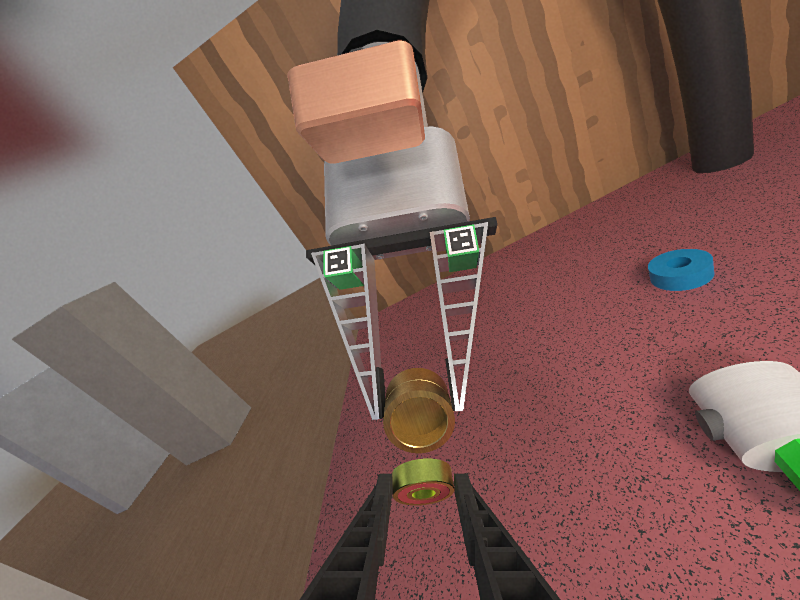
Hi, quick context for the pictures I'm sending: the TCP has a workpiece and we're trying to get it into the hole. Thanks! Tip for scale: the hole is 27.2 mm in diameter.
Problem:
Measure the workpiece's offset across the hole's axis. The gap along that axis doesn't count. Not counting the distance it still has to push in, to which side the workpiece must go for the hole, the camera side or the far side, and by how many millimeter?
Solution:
To the camera side, 14.2 mm.
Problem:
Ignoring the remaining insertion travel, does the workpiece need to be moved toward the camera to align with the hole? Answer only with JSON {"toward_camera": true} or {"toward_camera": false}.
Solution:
{"toward_camera": true}
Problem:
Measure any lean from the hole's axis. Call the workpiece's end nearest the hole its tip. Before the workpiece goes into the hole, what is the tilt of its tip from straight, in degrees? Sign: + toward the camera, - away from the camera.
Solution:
+25°
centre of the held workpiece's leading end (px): (421, 472)
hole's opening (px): (419, 422)
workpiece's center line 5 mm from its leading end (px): (422, 484)
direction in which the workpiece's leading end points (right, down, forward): [-0.08, -0.62, 0.78]
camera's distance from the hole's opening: 15.8 cm
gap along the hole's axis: 15.1 mm
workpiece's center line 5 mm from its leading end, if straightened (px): (422, 481)
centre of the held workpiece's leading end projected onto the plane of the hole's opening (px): (419, 448)
